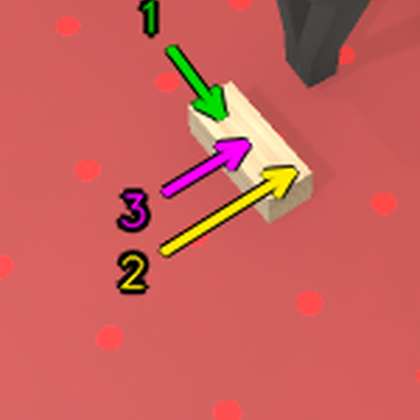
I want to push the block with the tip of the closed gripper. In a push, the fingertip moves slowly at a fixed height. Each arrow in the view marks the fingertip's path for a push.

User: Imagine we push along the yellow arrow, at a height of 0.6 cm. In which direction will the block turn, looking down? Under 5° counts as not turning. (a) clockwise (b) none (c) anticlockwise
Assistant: c
